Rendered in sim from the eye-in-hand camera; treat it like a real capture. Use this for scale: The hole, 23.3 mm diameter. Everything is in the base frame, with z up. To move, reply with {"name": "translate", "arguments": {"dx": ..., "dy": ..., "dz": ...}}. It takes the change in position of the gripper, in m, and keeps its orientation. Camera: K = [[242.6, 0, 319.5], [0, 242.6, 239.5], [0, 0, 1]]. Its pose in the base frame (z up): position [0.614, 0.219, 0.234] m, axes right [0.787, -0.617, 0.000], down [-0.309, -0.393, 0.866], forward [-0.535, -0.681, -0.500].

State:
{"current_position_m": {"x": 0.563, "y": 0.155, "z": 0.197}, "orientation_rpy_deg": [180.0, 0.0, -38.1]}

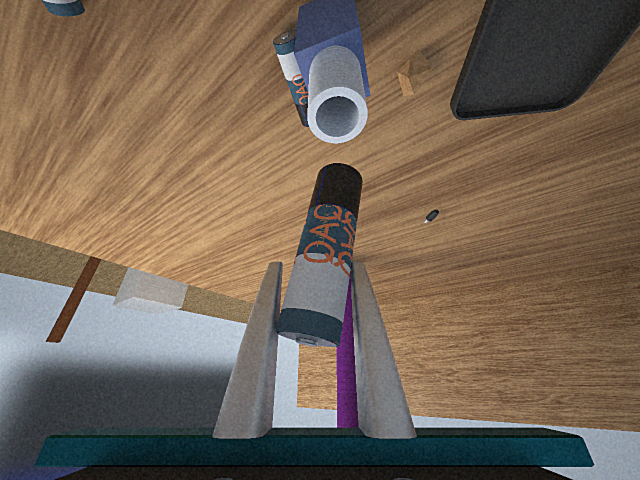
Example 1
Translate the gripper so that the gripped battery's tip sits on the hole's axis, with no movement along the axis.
{"name": "translate", "arguments": {"dx": 0.002, "dy": 0.002, "dz": 0.000}}
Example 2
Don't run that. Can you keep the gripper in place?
{"name": "translate", "arguments": {"dx": 0.000, "dy": 0.000, "dz": 0.000}}
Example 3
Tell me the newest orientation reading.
[180.0, 0.0, -38.1]
